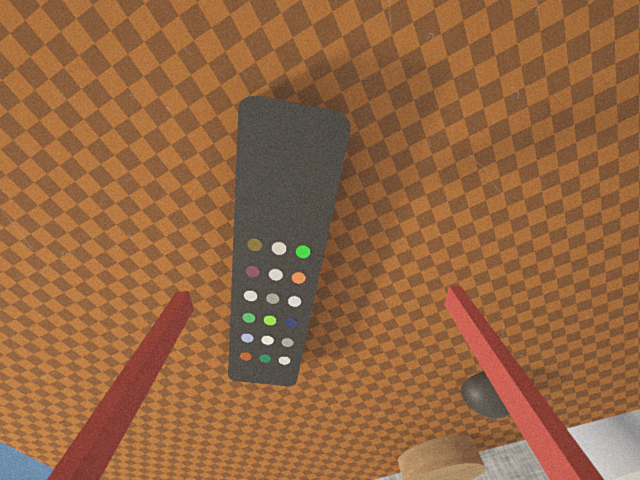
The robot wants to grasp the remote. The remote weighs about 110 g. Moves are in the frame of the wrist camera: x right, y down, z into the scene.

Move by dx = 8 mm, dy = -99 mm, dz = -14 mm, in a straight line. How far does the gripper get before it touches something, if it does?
All the way

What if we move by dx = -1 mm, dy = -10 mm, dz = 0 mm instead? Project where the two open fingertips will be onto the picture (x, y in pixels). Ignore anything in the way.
(191, 274) and (444, 269)

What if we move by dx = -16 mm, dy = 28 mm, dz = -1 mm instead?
(154, 367) and (409, 361)

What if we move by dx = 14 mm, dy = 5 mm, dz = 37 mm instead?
(248, 294) and (441, 290)

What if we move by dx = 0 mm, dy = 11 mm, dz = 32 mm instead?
(219, 307) and (419, 304)
